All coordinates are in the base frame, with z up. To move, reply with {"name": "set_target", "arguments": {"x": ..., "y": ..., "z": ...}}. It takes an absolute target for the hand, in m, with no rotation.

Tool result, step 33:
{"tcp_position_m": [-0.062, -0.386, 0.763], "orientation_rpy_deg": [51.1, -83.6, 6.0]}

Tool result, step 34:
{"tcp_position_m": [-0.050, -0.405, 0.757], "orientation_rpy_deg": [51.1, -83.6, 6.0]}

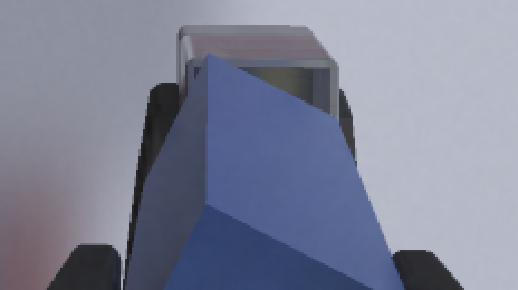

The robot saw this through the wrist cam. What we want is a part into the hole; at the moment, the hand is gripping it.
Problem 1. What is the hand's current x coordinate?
-0.050
